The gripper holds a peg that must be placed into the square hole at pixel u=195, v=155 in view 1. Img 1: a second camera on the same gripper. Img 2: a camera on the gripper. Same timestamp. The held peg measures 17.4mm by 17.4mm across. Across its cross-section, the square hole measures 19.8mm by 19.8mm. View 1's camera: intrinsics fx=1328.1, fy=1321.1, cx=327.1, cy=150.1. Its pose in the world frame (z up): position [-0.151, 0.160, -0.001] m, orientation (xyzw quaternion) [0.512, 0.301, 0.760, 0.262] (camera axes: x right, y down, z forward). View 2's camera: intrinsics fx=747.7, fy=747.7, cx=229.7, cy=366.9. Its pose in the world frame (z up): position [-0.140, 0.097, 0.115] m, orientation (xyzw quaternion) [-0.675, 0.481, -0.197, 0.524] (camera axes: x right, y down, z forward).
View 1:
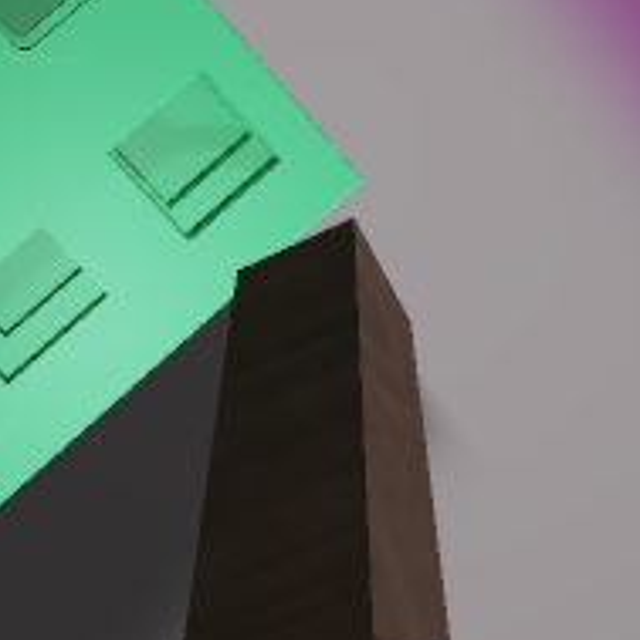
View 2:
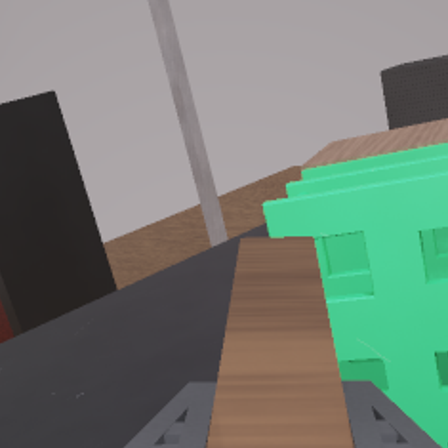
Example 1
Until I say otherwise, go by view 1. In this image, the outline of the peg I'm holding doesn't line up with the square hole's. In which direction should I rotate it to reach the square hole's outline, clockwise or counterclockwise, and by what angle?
Counterclockwise, 12°.
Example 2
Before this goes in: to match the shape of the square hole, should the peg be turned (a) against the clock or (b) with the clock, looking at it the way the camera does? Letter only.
a
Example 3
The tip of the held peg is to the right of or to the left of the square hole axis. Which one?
Right
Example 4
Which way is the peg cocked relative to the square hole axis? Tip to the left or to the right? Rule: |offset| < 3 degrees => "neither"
Right
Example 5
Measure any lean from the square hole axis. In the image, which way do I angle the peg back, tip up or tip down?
Tip down
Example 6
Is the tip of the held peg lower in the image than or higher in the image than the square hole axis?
Lower
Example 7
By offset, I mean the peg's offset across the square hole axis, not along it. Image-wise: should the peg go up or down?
Up
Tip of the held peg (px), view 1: [324, 296]
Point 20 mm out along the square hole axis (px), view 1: [215, 179]
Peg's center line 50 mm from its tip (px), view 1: [323, 526]
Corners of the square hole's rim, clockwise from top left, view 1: [109, 151], [201, 71], [278, 159], [189, 238]
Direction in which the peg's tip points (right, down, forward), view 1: [0.00, -0.36, 0.93]
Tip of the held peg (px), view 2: [277, 272]
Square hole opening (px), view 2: [335, 269]
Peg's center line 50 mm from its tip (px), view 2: [278, 353]
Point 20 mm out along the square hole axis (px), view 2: [319, 292]
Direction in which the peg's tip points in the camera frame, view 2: [0.05, -0.41, 0.91]
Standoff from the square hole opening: 46.0 mm
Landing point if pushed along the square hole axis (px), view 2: [323, 220]
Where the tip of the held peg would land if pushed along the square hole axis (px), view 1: [258, 218]
